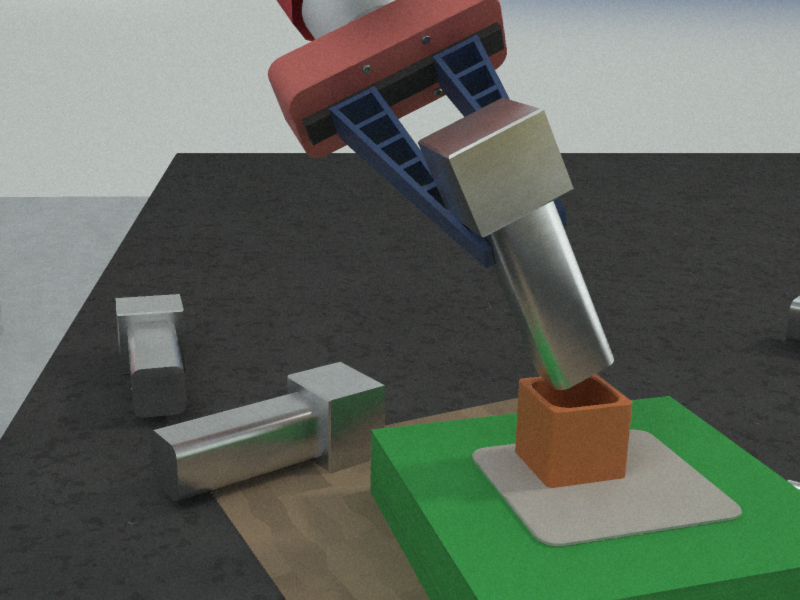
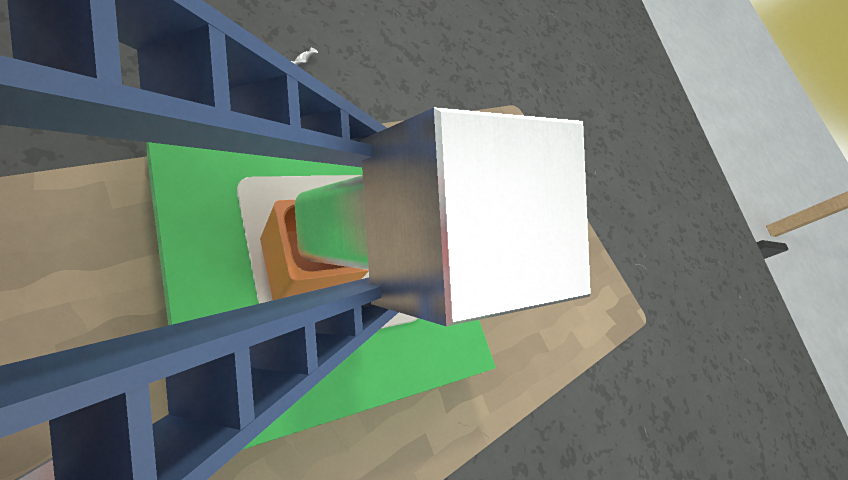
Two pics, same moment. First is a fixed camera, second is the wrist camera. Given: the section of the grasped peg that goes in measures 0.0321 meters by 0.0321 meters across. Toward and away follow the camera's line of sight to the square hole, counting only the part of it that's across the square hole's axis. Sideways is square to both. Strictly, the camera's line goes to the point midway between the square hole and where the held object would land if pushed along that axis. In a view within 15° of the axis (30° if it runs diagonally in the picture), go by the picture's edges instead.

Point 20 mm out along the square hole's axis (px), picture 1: [577, 351]
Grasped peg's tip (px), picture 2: [330, 224]
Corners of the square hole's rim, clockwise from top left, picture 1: [526, 380], [590, 374], [624, 401], [557, 408]
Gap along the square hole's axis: 12.9 mm
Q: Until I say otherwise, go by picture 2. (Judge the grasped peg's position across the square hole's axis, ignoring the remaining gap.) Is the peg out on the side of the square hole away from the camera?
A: No
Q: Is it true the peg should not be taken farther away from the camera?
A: No
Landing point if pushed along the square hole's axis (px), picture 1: [572, 389]
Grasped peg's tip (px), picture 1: [574, 364]
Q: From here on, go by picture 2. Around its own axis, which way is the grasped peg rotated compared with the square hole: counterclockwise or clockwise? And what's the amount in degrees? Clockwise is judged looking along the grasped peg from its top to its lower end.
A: 1° clockwise
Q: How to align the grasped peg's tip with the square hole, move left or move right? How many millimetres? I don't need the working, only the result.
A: 0.5 mm right
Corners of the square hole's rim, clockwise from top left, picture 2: [281, 206], [348, 202], [365, 263], [297, 272]
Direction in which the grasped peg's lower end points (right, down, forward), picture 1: [0.40, 0.84, 0.38]
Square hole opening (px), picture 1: [574, 390]
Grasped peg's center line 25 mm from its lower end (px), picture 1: [557, 321]
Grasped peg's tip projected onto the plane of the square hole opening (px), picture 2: [322, 236]
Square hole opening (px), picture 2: [324, 235]
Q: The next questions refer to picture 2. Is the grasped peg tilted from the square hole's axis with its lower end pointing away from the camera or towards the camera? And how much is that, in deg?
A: 20° away
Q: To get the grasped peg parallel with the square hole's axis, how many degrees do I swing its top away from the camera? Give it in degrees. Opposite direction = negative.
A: 20
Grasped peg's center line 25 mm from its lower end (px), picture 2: [351, 223]
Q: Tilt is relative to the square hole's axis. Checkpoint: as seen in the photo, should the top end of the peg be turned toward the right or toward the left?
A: left
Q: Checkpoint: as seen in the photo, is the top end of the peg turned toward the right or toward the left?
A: right
